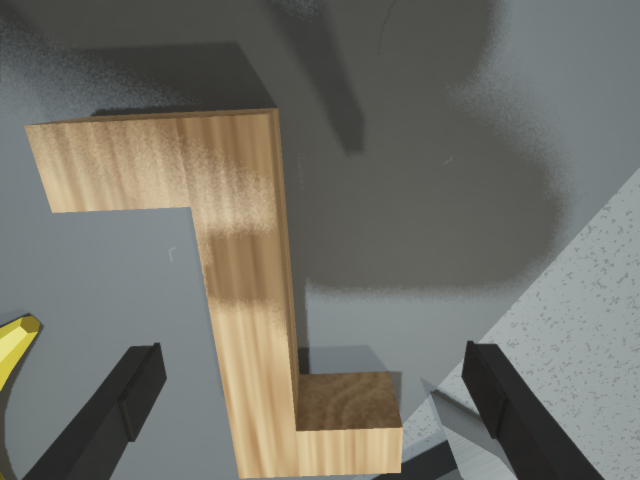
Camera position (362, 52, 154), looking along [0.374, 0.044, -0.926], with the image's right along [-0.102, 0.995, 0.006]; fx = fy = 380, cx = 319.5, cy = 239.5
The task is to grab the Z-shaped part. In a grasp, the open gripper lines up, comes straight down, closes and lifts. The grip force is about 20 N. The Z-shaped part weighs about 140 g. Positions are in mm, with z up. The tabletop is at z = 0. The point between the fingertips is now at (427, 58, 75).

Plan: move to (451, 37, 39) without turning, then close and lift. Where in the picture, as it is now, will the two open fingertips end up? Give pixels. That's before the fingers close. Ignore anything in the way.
(144, 343) and (356, 342)

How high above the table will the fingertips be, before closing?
39 mm

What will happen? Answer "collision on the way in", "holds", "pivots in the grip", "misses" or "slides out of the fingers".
misses

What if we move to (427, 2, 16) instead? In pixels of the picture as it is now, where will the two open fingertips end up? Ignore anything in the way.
(74, 249) and (270, 247)

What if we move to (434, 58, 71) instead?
(170, 371) and (452, 369)
